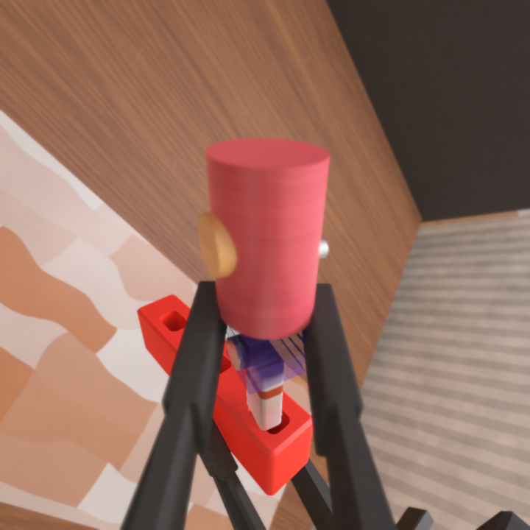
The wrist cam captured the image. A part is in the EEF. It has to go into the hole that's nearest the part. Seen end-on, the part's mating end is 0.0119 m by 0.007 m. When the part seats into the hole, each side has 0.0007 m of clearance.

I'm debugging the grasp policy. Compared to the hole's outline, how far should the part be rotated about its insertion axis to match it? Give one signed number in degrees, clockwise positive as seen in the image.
-15°

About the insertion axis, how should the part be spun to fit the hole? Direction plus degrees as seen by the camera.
CCW 15°

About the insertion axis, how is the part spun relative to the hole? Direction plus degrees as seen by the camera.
CW 15°

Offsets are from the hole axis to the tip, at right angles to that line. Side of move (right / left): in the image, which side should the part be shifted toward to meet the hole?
Right

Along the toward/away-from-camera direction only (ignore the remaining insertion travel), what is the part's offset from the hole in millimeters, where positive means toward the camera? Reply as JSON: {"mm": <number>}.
{"mm": 2}

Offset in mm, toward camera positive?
2 mm

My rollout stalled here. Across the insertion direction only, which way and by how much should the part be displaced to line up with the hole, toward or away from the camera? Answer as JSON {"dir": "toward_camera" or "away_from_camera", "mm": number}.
{"dir": "away_from_camera", "mm": 2}

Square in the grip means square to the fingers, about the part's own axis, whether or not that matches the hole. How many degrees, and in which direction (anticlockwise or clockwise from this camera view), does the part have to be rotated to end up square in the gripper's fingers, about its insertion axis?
27°, clockwise
